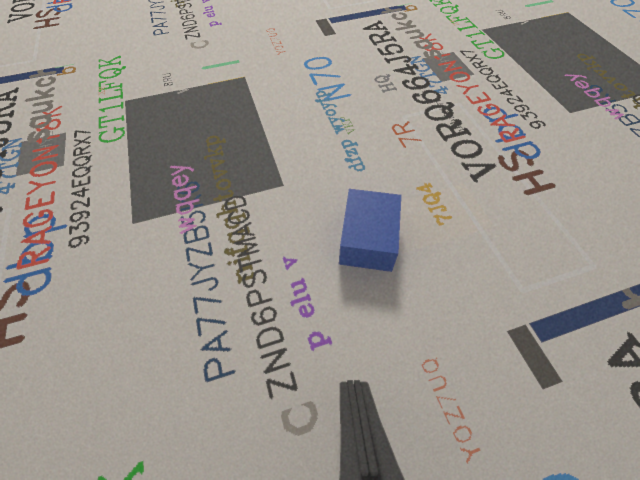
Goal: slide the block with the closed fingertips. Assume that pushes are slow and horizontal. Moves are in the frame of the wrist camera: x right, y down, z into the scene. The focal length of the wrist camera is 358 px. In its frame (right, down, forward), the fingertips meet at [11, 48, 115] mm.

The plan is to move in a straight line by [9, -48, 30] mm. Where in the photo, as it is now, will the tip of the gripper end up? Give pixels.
[369, 241]

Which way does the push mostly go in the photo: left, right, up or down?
up

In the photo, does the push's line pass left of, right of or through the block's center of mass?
Through it

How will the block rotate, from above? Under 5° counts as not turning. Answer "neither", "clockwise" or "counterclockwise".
neither
